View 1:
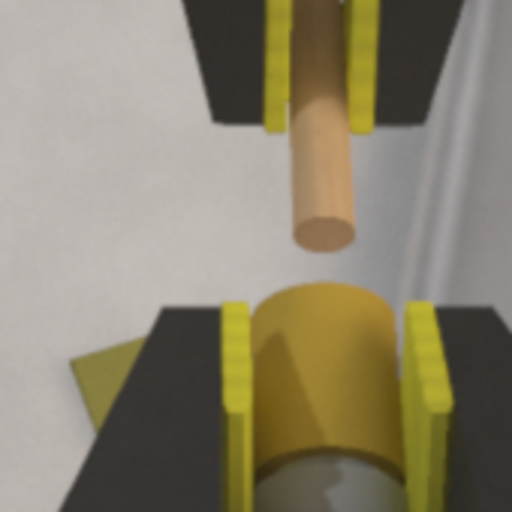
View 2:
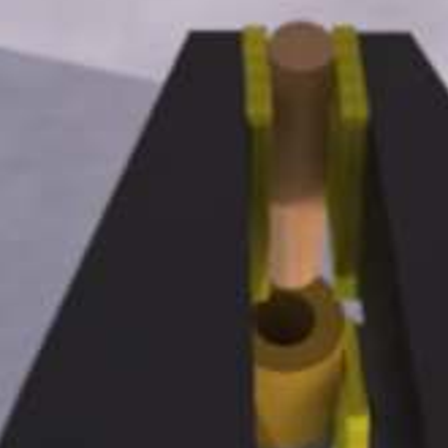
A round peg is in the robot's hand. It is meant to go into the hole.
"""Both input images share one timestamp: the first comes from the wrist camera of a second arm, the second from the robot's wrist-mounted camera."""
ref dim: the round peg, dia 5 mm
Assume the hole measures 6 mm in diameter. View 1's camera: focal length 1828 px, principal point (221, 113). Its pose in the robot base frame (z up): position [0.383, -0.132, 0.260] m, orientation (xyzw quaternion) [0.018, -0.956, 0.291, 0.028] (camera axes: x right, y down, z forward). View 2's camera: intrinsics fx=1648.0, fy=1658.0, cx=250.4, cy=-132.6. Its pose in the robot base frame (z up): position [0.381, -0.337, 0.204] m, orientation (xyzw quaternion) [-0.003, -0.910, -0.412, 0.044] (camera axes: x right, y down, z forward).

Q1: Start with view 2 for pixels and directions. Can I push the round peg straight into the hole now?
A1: Yes. It's lined up and straight, so guide it straight in.
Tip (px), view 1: (324, 235)
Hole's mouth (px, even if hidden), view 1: (322, 324)
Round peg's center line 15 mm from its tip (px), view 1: (317, 92)
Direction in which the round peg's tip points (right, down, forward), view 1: [0.00, 0.77, -0.64]
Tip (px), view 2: (291, 263)
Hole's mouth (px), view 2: (284, 317)
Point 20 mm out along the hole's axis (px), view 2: (292, 183)
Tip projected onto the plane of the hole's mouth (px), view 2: (287, 317)
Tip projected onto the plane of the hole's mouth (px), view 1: (327, 324)

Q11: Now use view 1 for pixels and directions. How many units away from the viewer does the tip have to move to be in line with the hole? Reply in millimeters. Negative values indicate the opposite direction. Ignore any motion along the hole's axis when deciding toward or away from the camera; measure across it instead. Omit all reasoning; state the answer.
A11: 0.0
